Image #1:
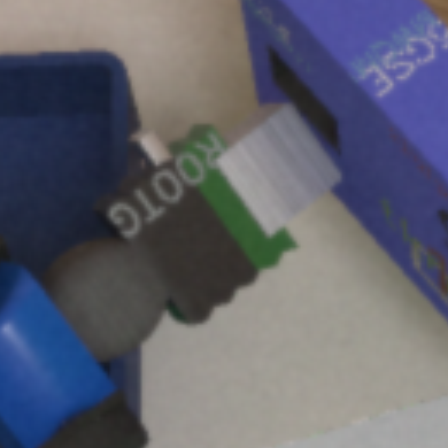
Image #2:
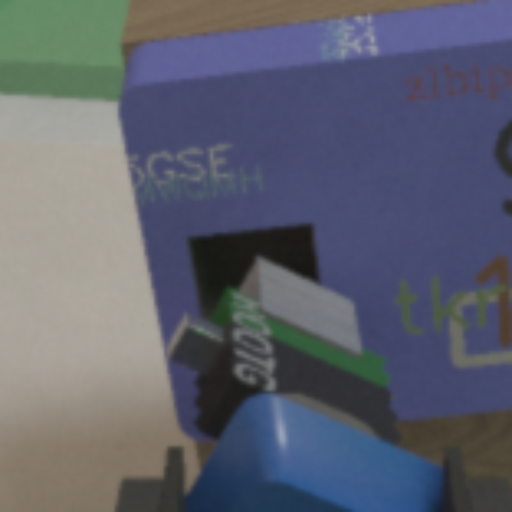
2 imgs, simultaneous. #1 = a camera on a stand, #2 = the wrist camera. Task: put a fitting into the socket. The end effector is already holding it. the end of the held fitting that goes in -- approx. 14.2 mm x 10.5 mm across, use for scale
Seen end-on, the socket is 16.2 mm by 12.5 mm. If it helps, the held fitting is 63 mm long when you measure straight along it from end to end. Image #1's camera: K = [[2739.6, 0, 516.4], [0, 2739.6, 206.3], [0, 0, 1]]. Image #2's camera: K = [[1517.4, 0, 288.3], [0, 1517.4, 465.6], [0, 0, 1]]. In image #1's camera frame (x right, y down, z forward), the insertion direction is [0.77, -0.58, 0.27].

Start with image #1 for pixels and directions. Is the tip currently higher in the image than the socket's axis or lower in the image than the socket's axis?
lower
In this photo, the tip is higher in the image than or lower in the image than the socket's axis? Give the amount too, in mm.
lower, 5 mm
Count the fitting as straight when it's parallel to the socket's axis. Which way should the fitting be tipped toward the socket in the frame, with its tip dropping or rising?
dropping
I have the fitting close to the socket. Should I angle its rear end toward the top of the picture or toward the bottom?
Top
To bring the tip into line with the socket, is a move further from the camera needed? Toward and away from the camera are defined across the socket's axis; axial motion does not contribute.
no
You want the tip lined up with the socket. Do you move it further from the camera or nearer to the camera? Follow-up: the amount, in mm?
nearer, 2 mm
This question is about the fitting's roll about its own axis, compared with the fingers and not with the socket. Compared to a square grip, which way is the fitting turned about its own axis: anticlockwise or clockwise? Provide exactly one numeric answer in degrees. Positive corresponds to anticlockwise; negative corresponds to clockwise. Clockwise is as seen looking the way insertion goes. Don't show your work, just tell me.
-28.4
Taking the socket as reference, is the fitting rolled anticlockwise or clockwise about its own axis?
clockwise
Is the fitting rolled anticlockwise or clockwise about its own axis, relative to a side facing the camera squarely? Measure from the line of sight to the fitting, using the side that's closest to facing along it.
clockwise
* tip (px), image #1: (306, 138)
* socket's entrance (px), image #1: (304, 99)
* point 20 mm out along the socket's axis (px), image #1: (198, 176)
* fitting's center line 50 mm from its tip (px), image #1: (44, 344)
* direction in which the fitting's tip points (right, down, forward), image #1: [0.74, -0.61, 0.29]
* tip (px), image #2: (286, 309)
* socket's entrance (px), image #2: (256, 274)
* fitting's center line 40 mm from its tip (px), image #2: (303, 480)
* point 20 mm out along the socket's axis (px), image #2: (255, 350)
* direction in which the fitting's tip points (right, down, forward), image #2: [-0.05, -0.56, 0.82]
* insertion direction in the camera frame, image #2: [-0.01, -0.57, 0.82]
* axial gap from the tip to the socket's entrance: 3 mm
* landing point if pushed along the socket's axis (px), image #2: (286, 299)
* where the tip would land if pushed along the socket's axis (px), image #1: (320, 128)
